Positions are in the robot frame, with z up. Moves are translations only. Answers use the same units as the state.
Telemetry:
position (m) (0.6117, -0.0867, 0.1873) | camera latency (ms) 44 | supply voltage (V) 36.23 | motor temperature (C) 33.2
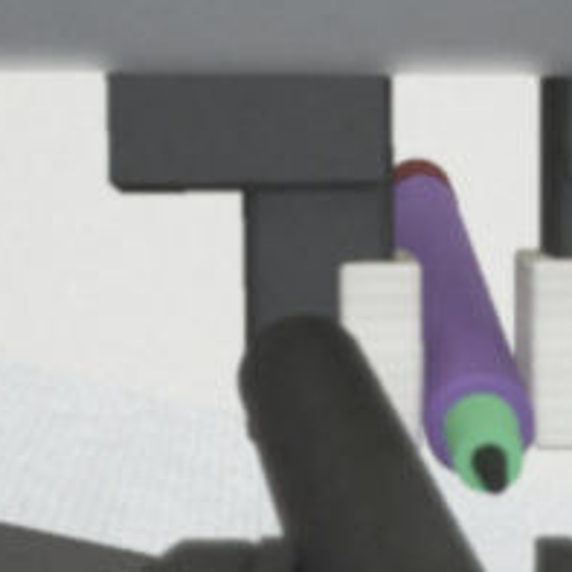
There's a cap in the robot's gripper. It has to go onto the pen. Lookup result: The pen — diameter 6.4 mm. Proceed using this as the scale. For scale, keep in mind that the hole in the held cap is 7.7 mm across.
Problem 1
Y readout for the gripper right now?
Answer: -0.0867 m
